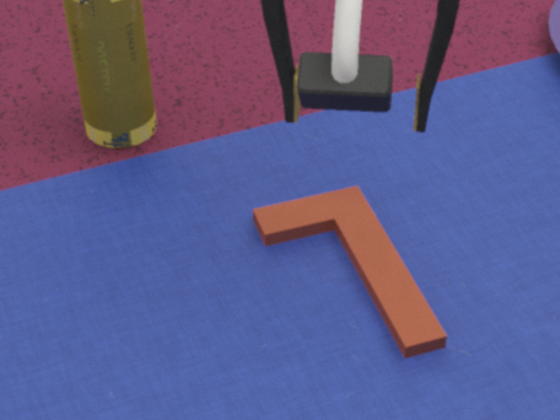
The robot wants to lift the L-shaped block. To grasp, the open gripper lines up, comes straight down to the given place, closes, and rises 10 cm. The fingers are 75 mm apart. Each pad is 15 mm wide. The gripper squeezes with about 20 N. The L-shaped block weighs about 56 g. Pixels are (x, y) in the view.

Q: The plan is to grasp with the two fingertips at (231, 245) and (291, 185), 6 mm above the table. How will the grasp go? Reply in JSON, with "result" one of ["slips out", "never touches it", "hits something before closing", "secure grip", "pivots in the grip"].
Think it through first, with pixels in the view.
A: Way in: clear.
The fingers overlap it by 5 mm from their tips.
They meet a corner or a slope.
That's too steep for friction to hold.
Answer: {"result": "slips out"}
